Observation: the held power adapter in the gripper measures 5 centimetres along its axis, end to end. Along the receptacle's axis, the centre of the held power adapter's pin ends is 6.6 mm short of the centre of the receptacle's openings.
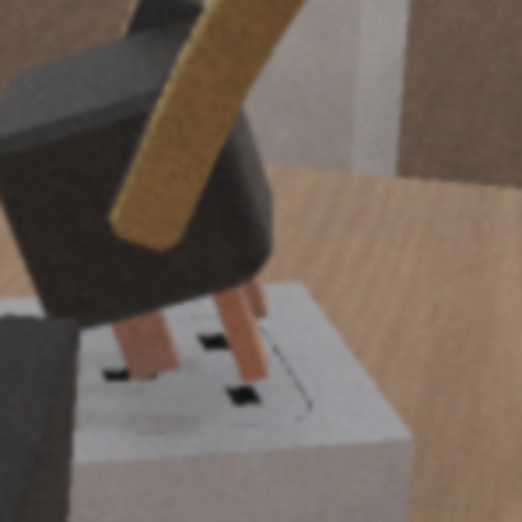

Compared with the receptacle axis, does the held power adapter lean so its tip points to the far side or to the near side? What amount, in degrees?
far side, 2°
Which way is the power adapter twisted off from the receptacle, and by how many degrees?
Clockwise, 15°
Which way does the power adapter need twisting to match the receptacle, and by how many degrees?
Counterclockwise, 15°
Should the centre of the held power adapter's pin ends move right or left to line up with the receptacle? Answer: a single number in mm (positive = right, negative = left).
-4
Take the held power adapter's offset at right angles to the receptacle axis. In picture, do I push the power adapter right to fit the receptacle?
No
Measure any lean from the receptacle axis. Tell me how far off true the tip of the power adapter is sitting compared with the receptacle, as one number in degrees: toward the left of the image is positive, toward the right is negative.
-20°
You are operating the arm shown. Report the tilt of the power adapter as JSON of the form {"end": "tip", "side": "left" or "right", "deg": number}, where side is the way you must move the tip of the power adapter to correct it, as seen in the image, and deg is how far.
{"end": "tip", "side": "left", "deg": 20}
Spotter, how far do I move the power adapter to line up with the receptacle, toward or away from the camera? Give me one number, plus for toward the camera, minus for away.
-9 mm
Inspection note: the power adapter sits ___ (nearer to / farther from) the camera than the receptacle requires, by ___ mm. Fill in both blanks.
Nearer to, 9 mm
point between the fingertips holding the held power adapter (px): (129, 174)
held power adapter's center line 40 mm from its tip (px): (119, 133)
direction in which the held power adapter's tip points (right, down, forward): [0.31, 0.86, 0.40]
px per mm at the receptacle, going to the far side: 2.5
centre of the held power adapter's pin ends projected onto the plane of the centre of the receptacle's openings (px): (199, 395)
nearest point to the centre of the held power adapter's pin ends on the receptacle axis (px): (174, 335)
